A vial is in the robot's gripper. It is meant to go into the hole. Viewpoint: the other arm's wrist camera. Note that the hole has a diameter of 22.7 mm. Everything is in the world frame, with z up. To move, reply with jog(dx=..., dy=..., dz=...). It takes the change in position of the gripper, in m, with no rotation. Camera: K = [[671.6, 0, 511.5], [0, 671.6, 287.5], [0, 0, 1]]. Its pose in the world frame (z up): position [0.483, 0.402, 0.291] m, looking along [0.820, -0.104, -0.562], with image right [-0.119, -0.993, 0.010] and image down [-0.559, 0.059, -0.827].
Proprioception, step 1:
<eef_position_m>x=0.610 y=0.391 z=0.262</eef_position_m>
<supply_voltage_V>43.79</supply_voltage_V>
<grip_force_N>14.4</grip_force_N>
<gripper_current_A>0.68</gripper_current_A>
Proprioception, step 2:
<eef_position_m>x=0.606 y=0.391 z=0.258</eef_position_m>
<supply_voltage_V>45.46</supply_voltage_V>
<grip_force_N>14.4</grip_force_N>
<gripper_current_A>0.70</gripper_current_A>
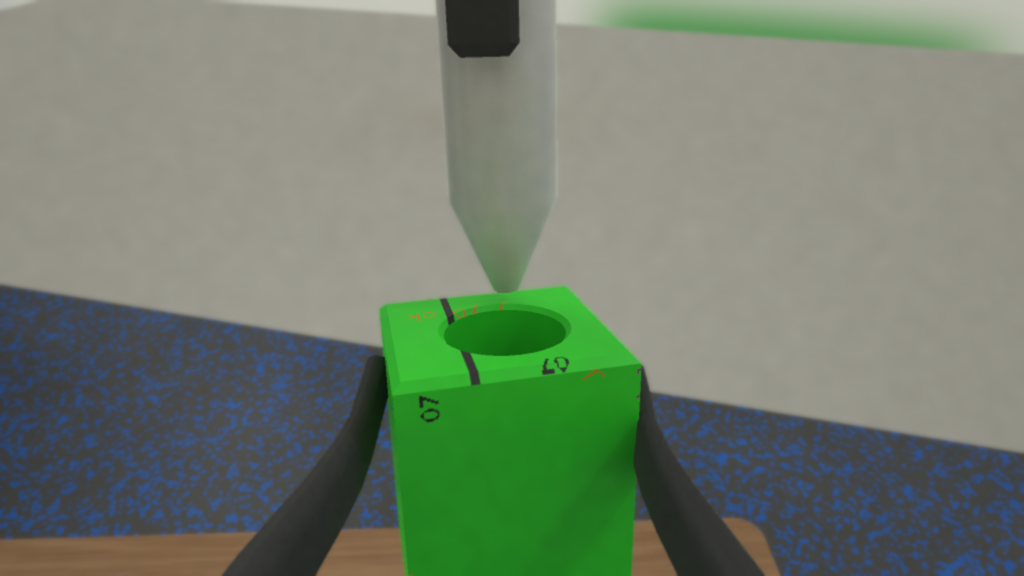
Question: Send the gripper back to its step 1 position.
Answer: jog(dx=0.004, dy=0.000, dz=0.004)
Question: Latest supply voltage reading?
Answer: 45.46 V
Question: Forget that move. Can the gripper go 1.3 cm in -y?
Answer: jog(dx=0.000, dy=-0.013, dz=0.000)
